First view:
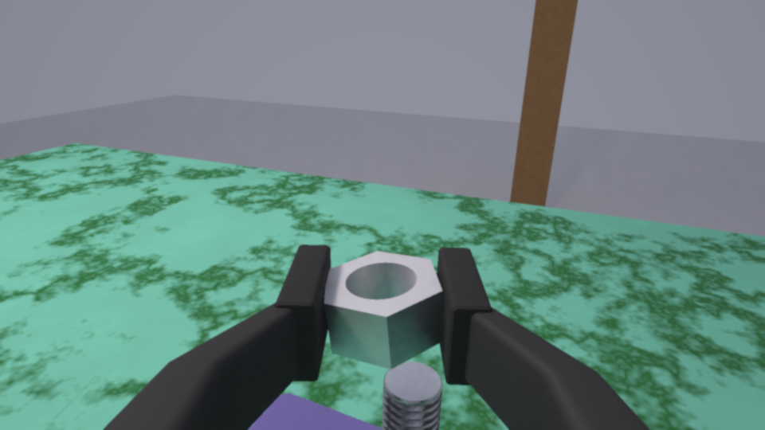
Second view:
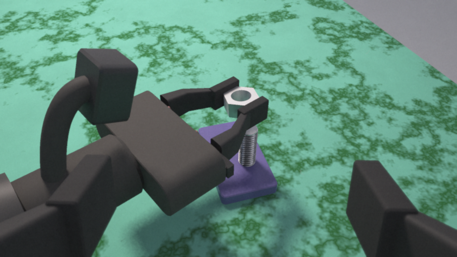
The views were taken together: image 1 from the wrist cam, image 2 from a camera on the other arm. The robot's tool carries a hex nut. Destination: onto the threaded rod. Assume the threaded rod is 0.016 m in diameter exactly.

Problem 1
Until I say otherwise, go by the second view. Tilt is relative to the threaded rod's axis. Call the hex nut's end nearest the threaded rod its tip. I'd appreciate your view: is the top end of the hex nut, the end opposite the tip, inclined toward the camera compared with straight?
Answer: No
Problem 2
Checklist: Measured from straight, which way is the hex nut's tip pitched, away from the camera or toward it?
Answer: The tip is pitched 4° toward the camera.
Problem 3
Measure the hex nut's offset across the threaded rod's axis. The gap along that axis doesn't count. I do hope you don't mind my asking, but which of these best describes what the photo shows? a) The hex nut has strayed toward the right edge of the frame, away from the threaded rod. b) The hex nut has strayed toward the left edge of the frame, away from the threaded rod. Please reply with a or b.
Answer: b
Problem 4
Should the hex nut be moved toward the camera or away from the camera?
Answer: toward the camera
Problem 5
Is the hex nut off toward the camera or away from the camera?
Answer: away from the camera
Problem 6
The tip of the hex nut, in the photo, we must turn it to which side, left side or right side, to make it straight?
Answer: left
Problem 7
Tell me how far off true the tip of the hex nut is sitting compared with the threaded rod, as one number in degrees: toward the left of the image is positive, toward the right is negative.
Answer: -4°
